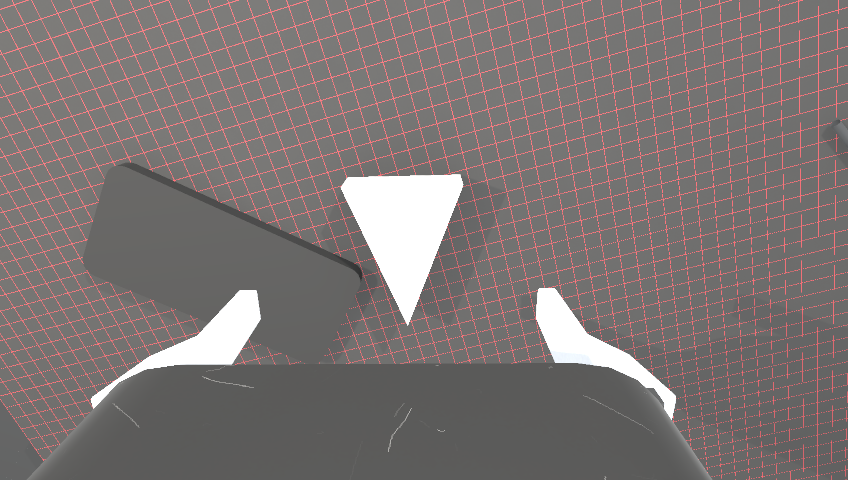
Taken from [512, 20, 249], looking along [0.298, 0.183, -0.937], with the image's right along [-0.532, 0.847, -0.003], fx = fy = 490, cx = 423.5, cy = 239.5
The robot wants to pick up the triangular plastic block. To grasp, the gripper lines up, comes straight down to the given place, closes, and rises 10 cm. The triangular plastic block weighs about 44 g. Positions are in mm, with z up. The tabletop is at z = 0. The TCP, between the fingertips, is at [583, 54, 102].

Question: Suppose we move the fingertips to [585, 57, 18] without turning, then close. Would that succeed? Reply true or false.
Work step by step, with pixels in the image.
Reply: Open fingertips: [316, 231] and [504, 230]
Their height above the table: 18 mm
Way in: clear.
The fingers overlap it by 4 mm from their tips.
Width at the pads: 43 mm
Once gripped, the pads press on it about 20° from head-on.
Weight: about 44 g
Center of mass: [404, 228], 1 mm horizontally from the middle of where it's gripped
The pads can hold that.
Answer: true
